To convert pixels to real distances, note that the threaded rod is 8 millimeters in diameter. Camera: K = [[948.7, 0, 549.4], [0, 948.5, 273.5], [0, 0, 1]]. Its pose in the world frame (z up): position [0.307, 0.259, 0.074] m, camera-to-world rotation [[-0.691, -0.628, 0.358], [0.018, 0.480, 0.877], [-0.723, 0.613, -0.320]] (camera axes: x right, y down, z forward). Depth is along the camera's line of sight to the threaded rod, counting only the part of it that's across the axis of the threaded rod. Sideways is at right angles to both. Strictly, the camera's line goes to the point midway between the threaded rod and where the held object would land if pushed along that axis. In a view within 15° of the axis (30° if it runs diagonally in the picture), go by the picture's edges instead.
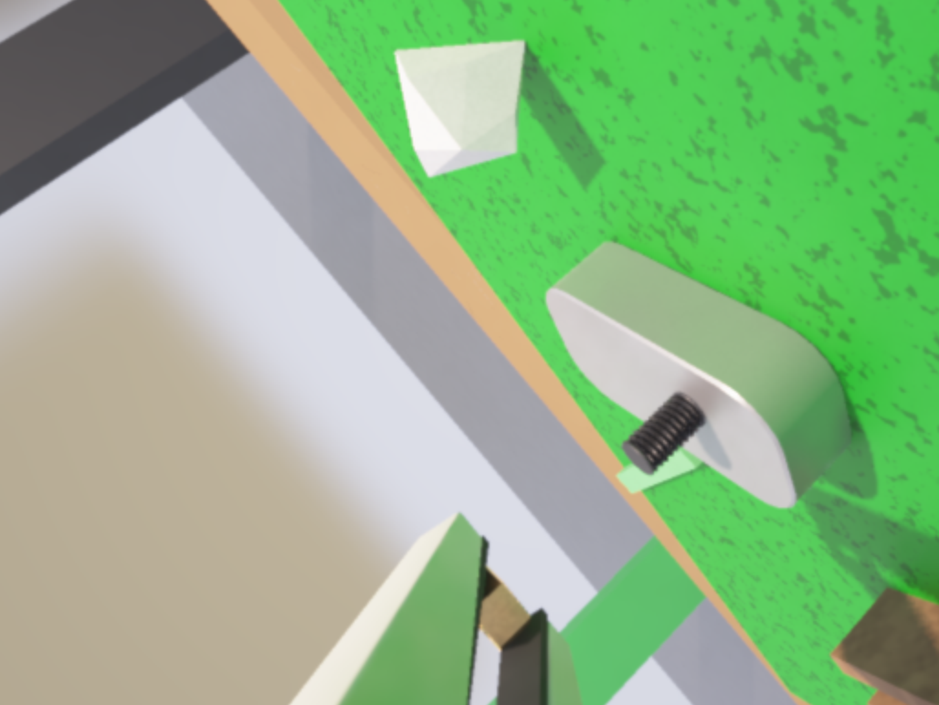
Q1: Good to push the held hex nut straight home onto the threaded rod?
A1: Yes. It's lined up and straight, so guide it straight on.
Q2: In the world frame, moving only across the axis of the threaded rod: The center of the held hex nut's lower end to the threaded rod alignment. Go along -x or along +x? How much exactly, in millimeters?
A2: 0.0 mm
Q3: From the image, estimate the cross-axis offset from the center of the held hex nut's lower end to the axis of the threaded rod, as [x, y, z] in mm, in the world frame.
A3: [0.0, 0.0, 0.0]
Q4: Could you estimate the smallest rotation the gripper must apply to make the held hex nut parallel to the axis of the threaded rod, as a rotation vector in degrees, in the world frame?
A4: [0, 0, 0]
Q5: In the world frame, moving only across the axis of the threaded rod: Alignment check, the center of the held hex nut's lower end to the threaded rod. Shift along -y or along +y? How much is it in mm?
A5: 0.0 mm
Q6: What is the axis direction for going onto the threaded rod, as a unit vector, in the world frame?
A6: [0.00, 0.00, -1.00]
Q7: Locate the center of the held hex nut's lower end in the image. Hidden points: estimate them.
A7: [504, 588]
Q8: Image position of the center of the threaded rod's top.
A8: [636, 460]
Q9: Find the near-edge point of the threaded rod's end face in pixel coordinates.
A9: [640, 455]
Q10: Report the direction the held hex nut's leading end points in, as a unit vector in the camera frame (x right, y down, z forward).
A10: [0.72, -0.61, 0.32]
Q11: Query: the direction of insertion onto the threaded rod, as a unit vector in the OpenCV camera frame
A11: [0.72, -0.61, 0.32]
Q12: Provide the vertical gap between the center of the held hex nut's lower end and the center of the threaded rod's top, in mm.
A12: 30.9 mm
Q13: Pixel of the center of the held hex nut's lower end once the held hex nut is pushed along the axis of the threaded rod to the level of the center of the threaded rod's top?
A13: [636, 460]
